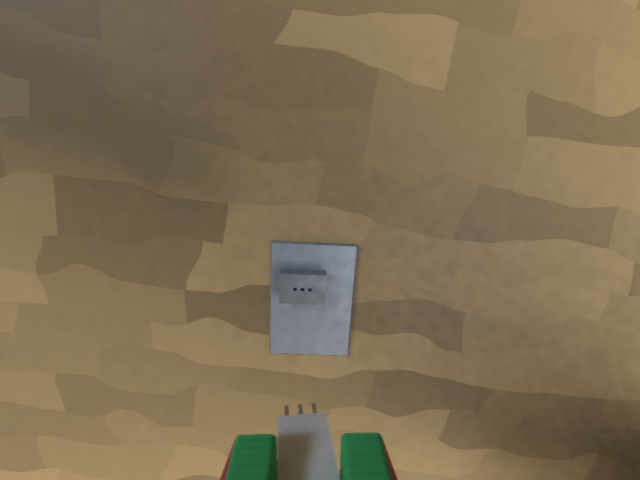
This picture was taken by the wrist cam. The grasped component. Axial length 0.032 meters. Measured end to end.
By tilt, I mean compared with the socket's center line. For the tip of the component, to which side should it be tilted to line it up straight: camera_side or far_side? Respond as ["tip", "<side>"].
["tip", "camera_side"]
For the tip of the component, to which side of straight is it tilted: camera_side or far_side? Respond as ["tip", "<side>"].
["tip", "far_side"]
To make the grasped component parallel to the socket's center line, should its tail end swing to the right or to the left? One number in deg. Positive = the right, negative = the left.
-5
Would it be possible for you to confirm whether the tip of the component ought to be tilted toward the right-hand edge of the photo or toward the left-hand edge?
It ought to be tilted toward the right-hand edge.
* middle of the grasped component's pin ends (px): [299, 406]
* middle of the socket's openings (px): [302, 289]
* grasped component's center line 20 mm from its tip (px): [306, 468]
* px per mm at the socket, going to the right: 2.1
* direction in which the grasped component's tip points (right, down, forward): [-0.12, -0.12, 0.99]
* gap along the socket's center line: 73 mm
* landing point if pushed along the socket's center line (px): [303, 290]
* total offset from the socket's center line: 1 mm
